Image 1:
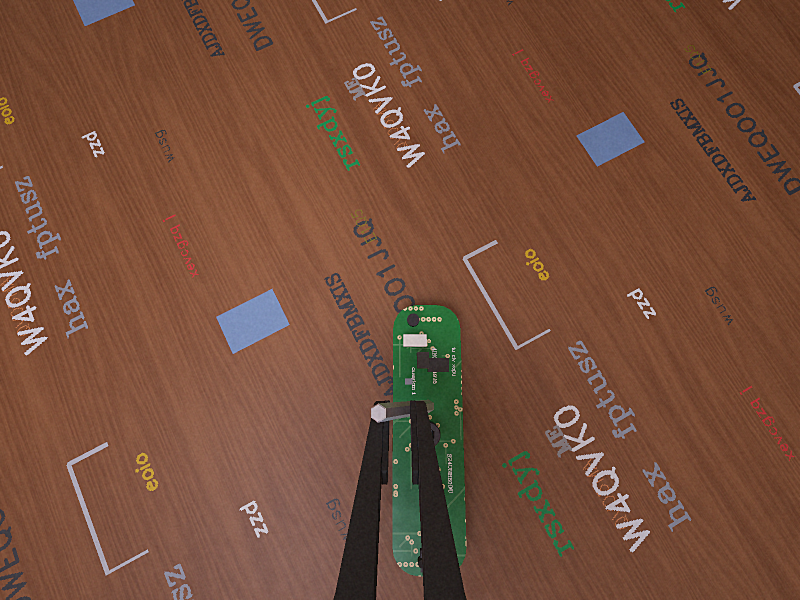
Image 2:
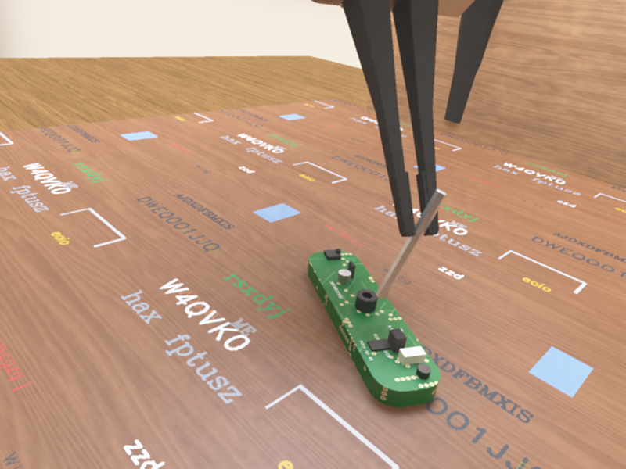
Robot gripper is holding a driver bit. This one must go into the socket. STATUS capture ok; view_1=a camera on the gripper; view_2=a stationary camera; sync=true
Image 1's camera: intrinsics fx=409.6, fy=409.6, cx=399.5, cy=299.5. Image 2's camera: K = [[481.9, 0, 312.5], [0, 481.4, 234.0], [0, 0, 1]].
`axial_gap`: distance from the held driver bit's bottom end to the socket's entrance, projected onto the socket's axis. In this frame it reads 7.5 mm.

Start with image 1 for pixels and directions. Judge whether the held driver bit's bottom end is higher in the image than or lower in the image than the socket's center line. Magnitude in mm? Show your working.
Tip at (429, 406), socket at (428, 435)
Gap along the axis ≈ 7.5 mm
Pushed straight in, it lands at (427, 405)
Its miss has a component of 30.0 px up in the image
Scale that way ≈ 2.4 px/mm
Offset = 30.0 / 2.4 = 12.5 mm
Answer: higher, 12.5 mm

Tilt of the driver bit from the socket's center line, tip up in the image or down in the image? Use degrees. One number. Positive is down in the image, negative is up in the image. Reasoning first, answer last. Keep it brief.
Tip at (429, 406)
50 mm back along its center line: (387, 411)
If it were straight, that would be at (440, 417)
The difference has a component of 4.8 px up in the image
At about 3.44 px/mm, that's 4.8 / 3.44 = 1.4 mm
Its rear end leans asin(1.4 / 50) = 2° that way, so its tip points down in the image
Answer: +2

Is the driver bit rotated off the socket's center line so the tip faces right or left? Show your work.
Tip at (429, 406)
50 mm back along its center line: (387, 411)
If it were straight, that would be at (440, 417)
The difference has a component of 52.8 px left
At about 3.33 px/mm, that's 52.8 / 3.33 = 15.9 mm
Its rear end leans asin(15.9 / 50) = 19° that way, so its tip points right
Answer: right

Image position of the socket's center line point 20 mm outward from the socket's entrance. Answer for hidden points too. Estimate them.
(431, 442)

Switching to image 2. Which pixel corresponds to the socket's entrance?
(367, 294)

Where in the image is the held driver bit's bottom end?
(380, 296)

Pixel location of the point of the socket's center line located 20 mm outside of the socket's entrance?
(374, 261)

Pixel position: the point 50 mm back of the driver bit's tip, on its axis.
(432, 207)

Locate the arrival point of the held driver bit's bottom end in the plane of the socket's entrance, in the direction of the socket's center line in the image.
(377, 309)

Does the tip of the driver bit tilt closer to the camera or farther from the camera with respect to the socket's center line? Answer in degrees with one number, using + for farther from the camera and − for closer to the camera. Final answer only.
-8
